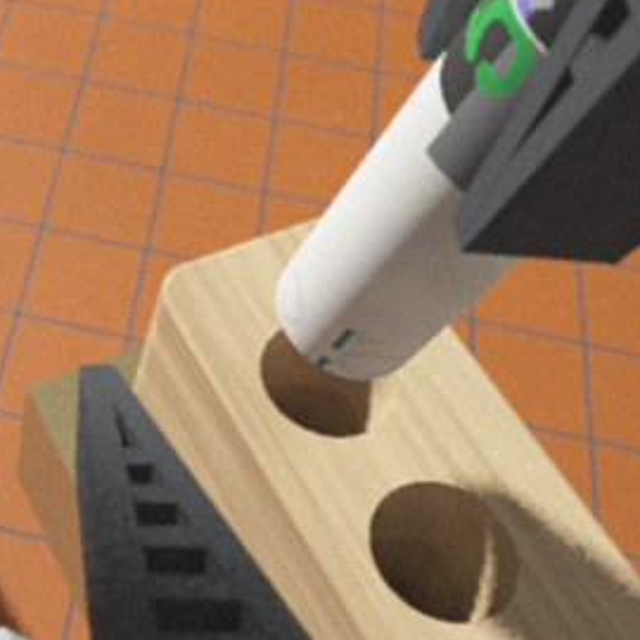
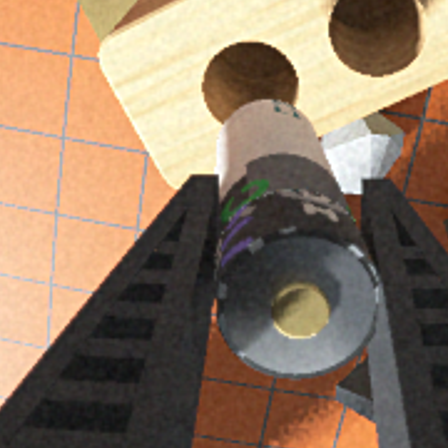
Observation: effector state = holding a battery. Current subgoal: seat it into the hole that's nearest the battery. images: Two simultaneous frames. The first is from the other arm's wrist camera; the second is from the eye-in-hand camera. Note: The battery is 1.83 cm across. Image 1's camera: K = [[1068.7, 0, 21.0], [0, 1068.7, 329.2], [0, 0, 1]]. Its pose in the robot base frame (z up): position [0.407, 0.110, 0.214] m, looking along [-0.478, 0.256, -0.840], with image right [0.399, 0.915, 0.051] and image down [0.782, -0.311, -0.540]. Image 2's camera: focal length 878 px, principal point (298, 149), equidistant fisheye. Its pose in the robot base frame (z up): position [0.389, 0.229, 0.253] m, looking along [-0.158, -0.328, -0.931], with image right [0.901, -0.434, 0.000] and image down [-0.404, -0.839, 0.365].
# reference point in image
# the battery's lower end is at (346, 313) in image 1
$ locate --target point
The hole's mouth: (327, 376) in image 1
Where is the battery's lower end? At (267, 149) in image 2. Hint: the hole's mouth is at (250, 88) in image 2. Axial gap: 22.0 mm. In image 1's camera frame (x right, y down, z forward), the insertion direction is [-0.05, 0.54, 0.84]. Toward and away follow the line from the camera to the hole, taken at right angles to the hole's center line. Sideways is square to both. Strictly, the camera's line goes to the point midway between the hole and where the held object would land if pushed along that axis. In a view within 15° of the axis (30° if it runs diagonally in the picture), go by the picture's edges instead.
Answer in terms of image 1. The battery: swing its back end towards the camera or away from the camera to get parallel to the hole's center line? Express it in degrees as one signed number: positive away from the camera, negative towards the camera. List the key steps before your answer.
If it were straight, the battery would be seen about 39° from end-on
It's seen about 38° from end-on
Its back end leans 39 - 38 = 1° towards the camera, so its tip points away from the camera
Answer: 1
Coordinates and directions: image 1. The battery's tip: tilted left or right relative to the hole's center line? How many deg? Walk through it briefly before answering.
Tip at (346, 313)
30 mm back along its center line: (475, 169)
If it were straight, that would be at (440, 145)
The difference has a component of 43.2 px right
At about 10.57 px/mm, that's 43.2 / 10.57 = 4.1 mm
Its back end leans asin(4.1 / 30) = 8° that way, so its tip points left
Answer: left, 8°
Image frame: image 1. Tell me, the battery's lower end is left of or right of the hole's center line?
left
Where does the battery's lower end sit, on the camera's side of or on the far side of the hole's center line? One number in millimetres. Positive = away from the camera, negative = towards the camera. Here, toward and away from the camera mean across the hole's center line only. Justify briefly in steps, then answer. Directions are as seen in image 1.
Image 1: tip at (346, 313), hole at (327, 376)
Image 2: tip at (267, 149), hole at (250, 88)
Let g be the gap along the axis, d the offset away from image 1's camera, and s the offset to the right in image 1
s ≈ -1.9 mm
In image 1 it looks 7.9 mm out along the axis: 0.58 g + 0.82 d + 0.01 s = 7.9
In image 2 it looks 4.9 mm across the axis (right is positive): -0.94 d + 0.34 s = 4.9
Solving: g = 22.0 mm, d = -5.9 mm
Answer: -5.9
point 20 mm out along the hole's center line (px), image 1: (374, 297)
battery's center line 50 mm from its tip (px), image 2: (289, 255)
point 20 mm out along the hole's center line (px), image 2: (244, 121)
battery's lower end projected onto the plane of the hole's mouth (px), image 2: (271, 109)
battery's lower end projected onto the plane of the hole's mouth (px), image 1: (298, 400)
